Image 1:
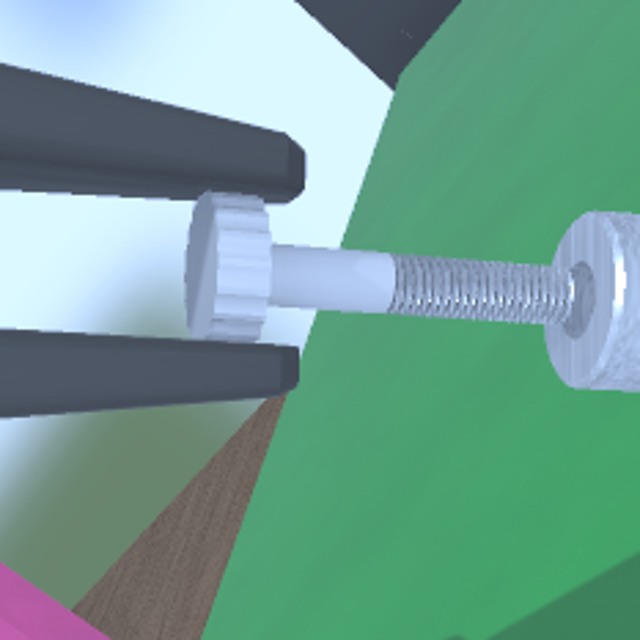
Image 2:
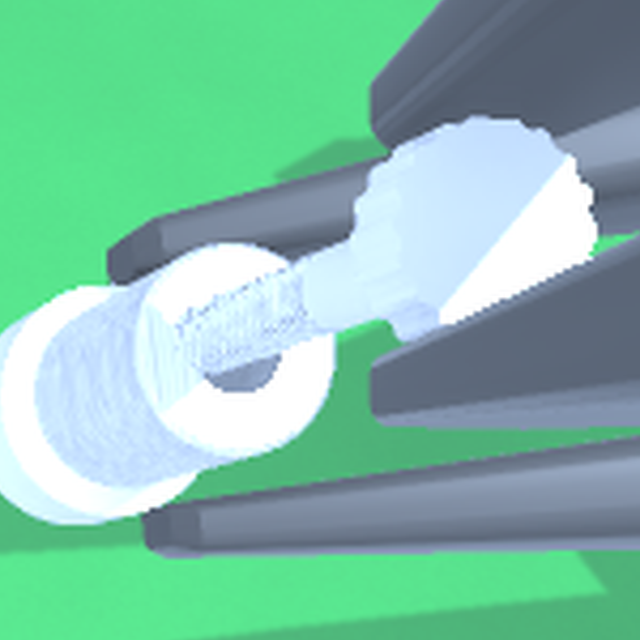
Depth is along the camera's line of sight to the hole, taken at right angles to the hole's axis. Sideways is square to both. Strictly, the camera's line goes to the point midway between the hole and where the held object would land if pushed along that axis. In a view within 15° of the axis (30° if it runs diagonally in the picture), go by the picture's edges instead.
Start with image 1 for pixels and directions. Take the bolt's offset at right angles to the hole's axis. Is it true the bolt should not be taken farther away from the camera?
Yes
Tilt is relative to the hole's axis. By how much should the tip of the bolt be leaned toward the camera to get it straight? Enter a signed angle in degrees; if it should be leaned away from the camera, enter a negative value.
4°
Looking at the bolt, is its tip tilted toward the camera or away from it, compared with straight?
away
